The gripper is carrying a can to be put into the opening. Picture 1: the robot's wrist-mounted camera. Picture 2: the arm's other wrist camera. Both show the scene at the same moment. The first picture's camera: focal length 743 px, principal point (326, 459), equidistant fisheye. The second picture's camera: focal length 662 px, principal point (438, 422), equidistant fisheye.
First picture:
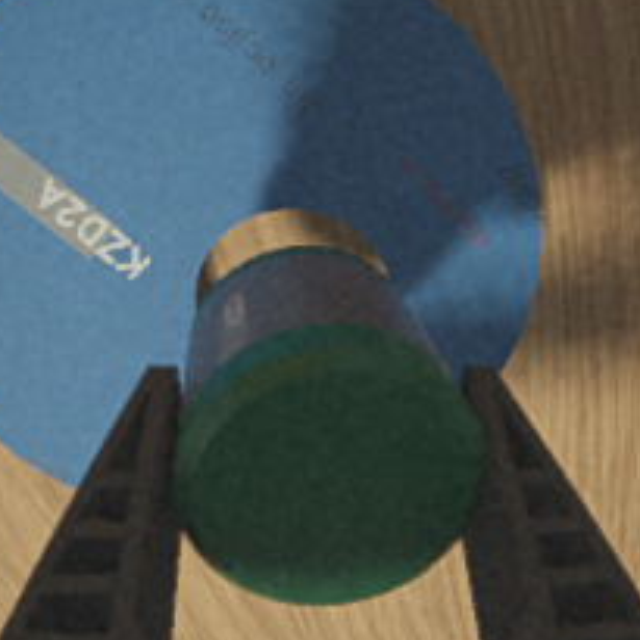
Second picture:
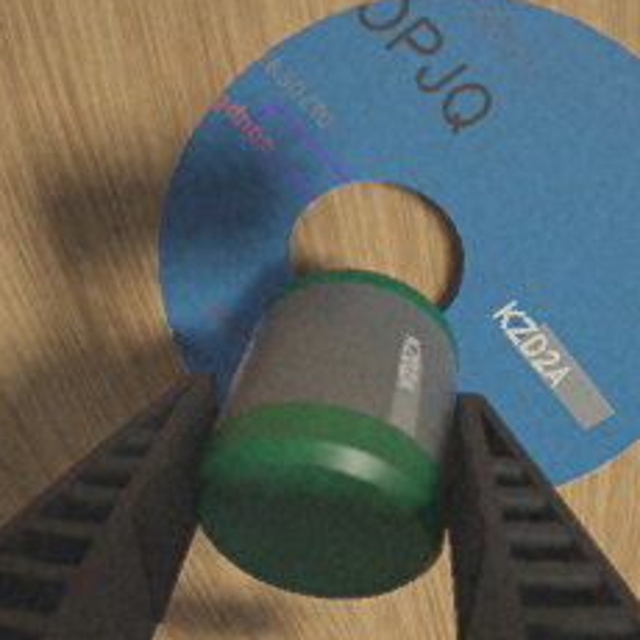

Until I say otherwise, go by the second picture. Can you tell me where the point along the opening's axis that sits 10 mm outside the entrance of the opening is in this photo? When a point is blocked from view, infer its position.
(371, 287)
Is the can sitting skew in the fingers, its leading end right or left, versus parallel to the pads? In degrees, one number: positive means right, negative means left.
4
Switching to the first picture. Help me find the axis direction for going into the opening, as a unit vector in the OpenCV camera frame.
[-0.04, -0.62, 0.78]
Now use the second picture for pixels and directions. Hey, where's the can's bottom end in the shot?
(357, 347)
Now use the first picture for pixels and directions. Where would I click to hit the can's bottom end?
(301, 349)
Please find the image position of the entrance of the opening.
(292, 301)
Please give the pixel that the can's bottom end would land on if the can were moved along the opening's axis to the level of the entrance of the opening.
(299, 282)
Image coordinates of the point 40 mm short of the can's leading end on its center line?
(333, 491)
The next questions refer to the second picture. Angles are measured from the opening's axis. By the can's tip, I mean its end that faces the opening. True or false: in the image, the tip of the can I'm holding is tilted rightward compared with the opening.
True
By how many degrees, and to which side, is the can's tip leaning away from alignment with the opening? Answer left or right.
4 degrees, right
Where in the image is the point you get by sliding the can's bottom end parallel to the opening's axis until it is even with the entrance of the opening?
(367, 282)
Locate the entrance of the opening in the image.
(374, 265)
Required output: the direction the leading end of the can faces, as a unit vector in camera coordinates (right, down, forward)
[0.06, -0.70, 0.71]
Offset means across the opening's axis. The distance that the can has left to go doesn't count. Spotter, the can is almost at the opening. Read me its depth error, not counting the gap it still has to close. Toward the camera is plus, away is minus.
-4.2 mm
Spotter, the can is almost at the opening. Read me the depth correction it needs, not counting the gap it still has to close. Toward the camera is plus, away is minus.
+4.2 mm
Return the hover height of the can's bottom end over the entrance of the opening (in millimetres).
26.0 mm
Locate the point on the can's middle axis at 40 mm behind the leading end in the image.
(314, 528)
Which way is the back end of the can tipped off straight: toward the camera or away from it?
The back end is tipped away from the camera.
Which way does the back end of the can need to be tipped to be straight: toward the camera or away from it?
The back end needs to be tipped toward the camera.
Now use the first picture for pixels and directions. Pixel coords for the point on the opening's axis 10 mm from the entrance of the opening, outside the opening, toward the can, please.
(292, 325)
